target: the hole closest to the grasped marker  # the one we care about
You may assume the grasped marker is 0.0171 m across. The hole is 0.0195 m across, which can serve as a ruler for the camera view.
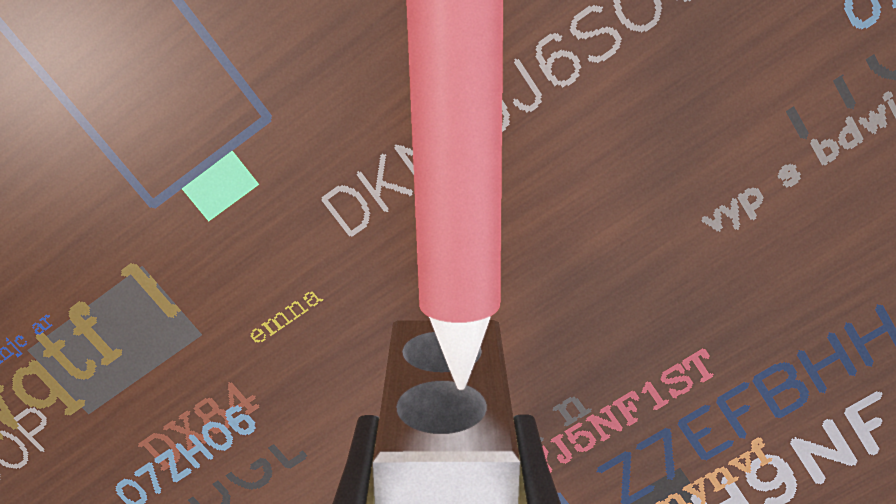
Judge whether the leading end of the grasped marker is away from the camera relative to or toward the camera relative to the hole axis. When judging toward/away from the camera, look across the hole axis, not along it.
Away
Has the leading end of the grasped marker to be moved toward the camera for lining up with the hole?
Yes
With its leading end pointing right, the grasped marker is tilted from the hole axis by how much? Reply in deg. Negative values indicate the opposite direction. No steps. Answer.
1.1
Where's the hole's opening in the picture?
(441, 405)
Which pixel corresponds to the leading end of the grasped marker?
(461, 387)
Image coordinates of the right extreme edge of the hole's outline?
(486, 406)
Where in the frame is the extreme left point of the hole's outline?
(396, 405)
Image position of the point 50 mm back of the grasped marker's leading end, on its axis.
(457, 172)
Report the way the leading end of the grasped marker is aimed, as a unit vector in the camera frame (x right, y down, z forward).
[0.02, 0.92, 0.40]
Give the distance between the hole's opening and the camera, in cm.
15.4 cm
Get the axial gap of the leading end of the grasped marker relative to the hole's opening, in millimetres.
0.8 mm
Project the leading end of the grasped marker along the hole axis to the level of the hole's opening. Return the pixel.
(461, 390)
